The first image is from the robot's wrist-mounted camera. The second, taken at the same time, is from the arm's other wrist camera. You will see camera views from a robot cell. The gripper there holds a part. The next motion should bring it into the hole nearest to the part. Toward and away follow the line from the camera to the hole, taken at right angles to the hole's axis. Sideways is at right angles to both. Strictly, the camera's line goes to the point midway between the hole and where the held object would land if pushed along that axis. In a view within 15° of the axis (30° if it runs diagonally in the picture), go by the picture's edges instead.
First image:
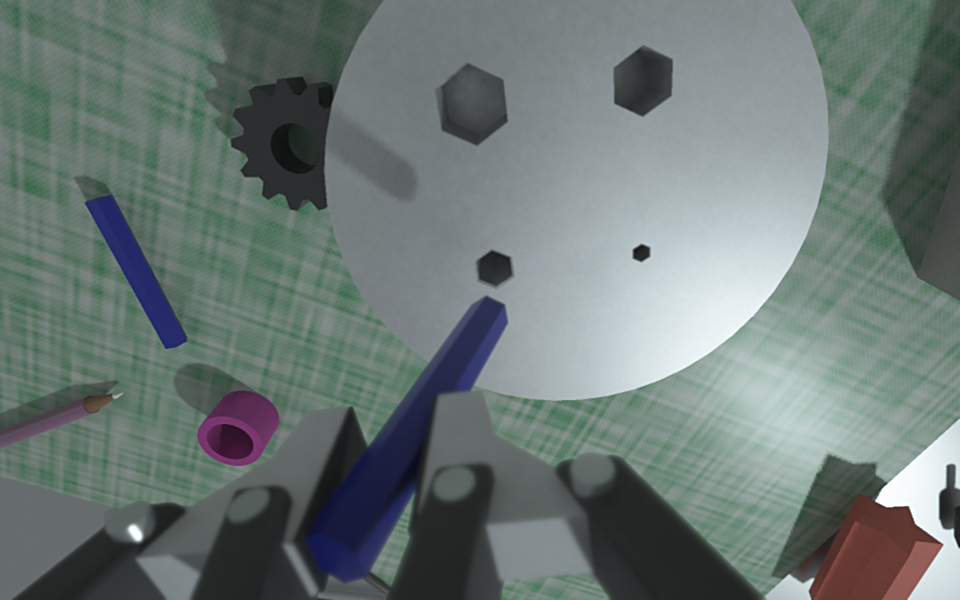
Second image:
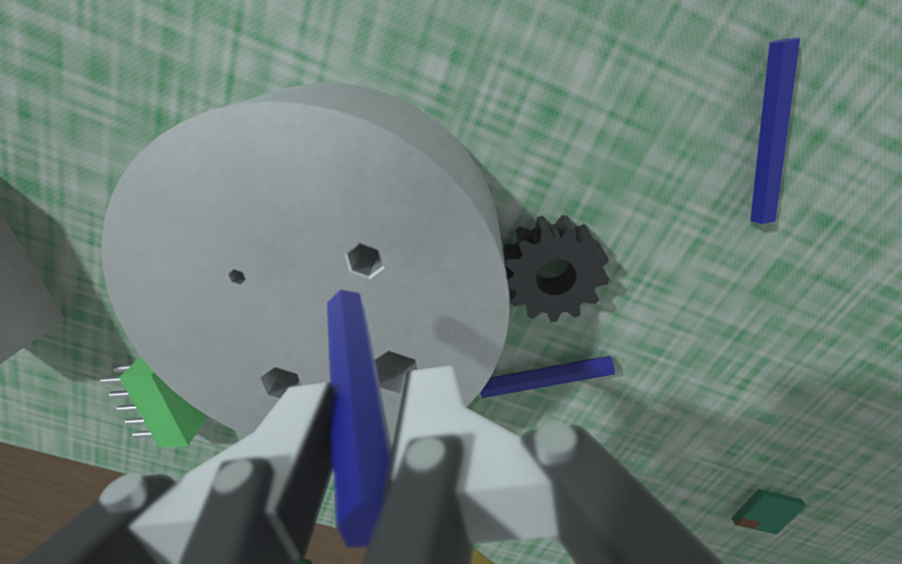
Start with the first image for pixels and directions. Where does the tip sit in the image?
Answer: (489, 313)

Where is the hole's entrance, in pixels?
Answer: (494, 269)

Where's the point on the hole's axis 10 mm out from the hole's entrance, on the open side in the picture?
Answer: (493, 285)

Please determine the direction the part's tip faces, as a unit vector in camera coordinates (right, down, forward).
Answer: [0.31, -0.46, 0.83]

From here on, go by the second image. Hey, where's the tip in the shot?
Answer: (346, 305)

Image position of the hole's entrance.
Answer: (364, 261)

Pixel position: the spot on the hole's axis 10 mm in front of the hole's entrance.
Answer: (356, 277)

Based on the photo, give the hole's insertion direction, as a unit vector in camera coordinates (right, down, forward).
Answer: [0.02, -0.47, 0.88]

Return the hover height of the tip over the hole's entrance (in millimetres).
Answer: 23.9 mm

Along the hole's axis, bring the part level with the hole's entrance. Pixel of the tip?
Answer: (366, 261)

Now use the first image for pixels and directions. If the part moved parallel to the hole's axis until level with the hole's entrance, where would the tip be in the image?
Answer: (491, 269)

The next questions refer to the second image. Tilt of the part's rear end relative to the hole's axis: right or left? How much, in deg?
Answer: Right, 14 degrees

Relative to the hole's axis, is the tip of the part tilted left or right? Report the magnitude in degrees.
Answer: Left, 14 degrees

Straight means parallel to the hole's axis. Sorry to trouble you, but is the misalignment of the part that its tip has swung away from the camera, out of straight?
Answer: Yes

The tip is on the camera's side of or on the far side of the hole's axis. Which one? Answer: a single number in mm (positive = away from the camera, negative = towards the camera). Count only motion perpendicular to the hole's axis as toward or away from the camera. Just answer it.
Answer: -0.3

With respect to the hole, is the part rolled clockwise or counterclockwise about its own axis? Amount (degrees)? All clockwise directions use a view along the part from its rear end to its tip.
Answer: Counterclockwise, 2 degrees

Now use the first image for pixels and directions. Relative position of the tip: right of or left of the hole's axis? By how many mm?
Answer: Left, 0.6 mm
